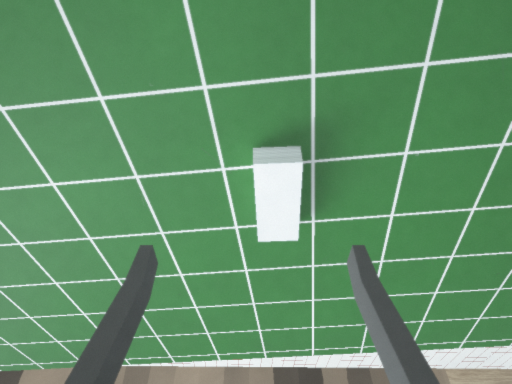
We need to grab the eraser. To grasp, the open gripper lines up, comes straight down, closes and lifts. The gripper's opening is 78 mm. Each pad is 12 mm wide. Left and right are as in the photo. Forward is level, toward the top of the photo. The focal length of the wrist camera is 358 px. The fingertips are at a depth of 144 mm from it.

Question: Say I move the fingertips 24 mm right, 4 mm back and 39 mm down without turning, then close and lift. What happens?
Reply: It's held firmly, and lifts cleanly.
